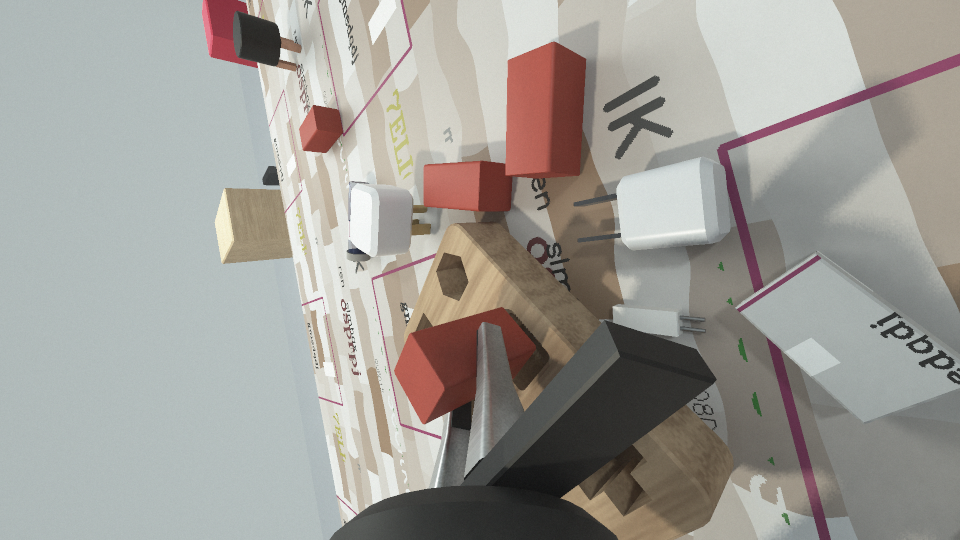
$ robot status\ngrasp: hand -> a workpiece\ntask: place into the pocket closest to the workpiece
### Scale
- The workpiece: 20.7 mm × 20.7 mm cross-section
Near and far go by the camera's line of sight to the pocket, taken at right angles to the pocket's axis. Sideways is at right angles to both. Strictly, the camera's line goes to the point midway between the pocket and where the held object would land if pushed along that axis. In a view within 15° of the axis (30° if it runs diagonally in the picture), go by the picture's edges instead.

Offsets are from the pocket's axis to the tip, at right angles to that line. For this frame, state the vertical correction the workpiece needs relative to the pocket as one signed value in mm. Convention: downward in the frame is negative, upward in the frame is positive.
-4.3 mm
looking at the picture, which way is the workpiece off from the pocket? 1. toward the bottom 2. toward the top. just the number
2
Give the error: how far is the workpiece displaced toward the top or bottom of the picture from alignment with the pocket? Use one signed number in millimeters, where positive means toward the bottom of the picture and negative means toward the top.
-4.3 mm
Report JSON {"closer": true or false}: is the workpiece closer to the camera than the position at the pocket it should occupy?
{"closer": true}
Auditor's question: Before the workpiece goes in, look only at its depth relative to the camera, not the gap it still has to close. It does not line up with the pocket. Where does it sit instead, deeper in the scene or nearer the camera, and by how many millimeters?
Nearer the camera, 2.1 mm
